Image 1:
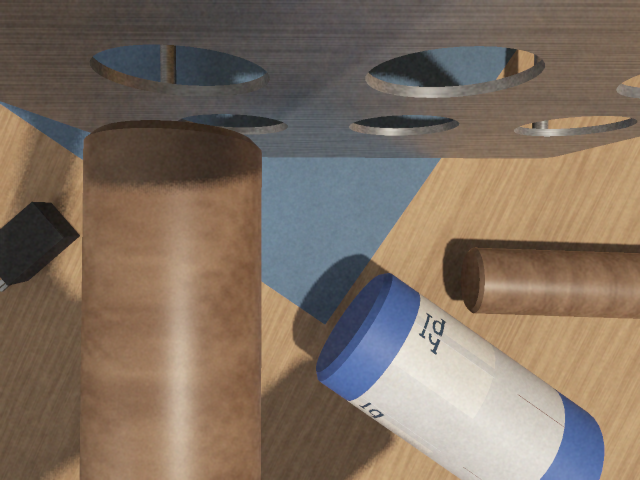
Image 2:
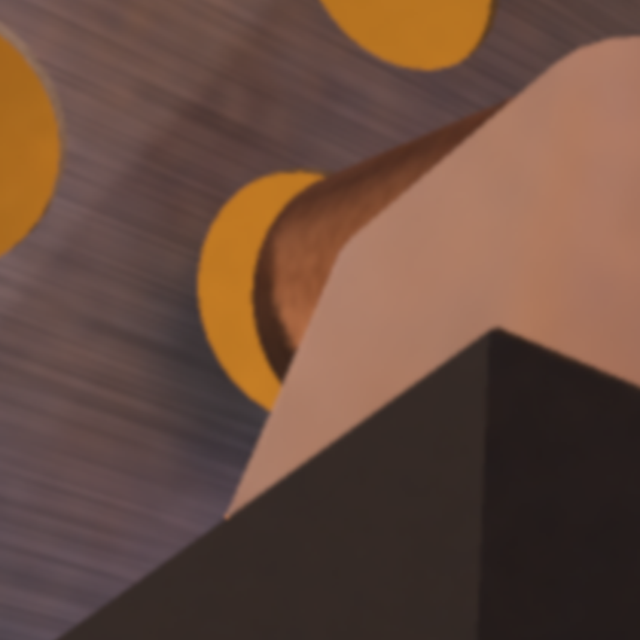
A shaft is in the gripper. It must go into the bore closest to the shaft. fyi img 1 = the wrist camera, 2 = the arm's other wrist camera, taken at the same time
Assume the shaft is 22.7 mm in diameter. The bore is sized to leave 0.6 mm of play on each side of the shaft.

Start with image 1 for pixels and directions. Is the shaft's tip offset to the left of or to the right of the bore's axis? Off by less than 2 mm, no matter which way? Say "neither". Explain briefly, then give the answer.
Tip at (177,141), bore at (184,75)
Gap along the axis ≈ 9.5 mm
Pushed straight in, it lands at (176,68)
Its miss has a component of 7.8 px left
Scale that way ≈ 7.65 px/mm
Offset = 7.8 / 7.65 = 1.0 mm
=> neither
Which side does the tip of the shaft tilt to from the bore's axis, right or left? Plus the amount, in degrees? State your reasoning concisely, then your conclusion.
Tip at (177,141)
30 mm back along its center line: (175,364)
If it were straight, that would be at (180,359)
The difference has a component of 4.1 px left
At about 7.7 px/mm, that's 4.1 / 7.7 = 0.5 mm
Its tail end leans asin(0.5 / 30) = 1° that way, so its tip points right
=> 1° right
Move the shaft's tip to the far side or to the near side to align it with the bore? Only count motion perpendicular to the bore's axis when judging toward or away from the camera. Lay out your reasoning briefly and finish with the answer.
Image 1: tip at (177,141), bore at (184,75)
Image 2: tip at (368,301), bore at (320,293)
Let g be the gap along the axis, d the offset away from image 1's camera, and s the offset to the right in image 1
s ≈ -1.0 mm
In image 1 it looks 8.5 mm out along the axis: 0.96 g + 0.27 d = 8.5
In image 2 it looks 3.4 mm out along the axis: 0.52 g + 0.72 d - 0.46 s = 3.4
Solving: g = 9.7 mm, d = -2.9 mm
=> Far side
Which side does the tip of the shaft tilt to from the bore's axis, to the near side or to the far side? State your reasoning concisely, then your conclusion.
If it were straight, the shaft would be seen about 82° from end-on
It's seen about 77° from end-on
Its tail end leans 82 - 77 = 5° to the near side, so its tip points to the far side
=> Far side
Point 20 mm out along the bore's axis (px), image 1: (186,218)
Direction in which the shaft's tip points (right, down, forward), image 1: [0.00, -1.00, 0.02]
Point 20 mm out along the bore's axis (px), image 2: (438,241)
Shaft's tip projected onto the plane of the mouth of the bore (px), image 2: (314,323)
